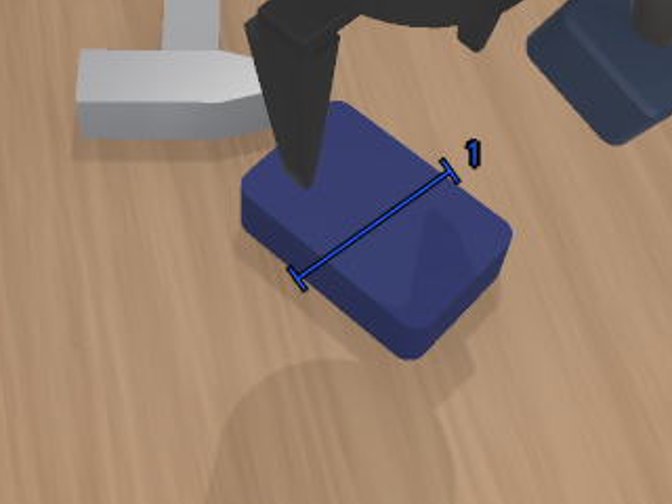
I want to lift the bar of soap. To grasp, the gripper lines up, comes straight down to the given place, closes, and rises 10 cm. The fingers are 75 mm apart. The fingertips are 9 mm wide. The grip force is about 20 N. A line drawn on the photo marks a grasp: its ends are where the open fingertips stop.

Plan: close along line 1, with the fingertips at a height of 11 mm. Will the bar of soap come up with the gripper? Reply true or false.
true
